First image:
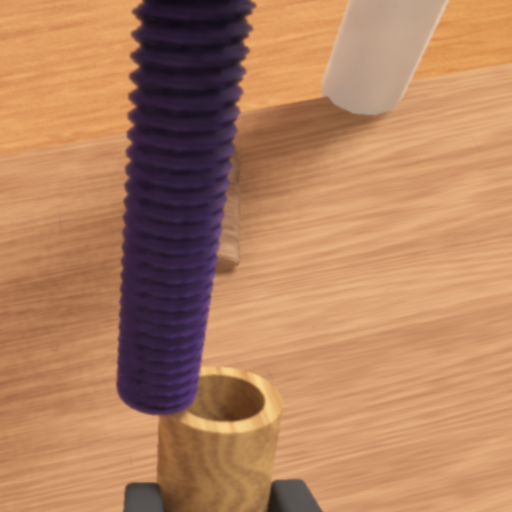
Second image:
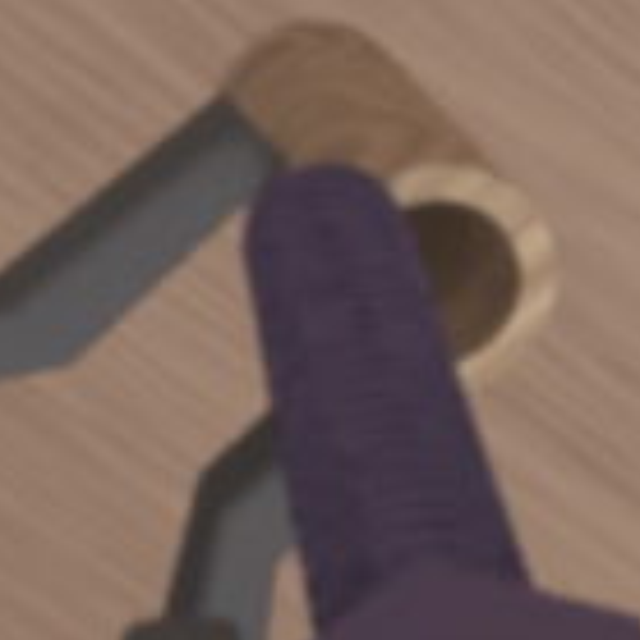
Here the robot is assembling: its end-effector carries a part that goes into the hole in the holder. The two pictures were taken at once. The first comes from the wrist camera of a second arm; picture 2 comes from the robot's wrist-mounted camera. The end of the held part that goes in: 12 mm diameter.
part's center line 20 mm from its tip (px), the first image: (168, 267)
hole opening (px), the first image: (220, 397)
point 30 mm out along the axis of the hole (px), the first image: (239, 197)
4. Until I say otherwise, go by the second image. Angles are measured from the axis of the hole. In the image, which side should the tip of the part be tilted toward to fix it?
Left
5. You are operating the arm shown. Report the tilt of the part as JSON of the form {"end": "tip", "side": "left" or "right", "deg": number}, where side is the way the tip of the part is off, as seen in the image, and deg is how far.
{"end": "tip", "side": "right", "deg": 4.5}
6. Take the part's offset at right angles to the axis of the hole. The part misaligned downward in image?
No
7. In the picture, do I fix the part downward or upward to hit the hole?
Fix it downward in the picture.
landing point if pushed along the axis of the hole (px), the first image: (155, 409)
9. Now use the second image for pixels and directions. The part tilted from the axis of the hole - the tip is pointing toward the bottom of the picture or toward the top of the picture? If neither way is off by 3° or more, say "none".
up
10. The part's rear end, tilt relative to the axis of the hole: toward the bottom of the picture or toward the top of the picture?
down
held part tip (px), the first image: (156, 390)
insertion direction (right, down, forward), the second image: [-0.11, -0.35, 0.93]
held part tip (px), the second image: (322, 234)
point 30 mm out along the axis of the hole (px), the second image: (555, 456)
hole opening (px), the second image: (432, 286)
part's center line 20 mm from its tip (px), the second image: (360, 375)
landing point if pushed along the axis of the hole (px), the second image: (313, 220)
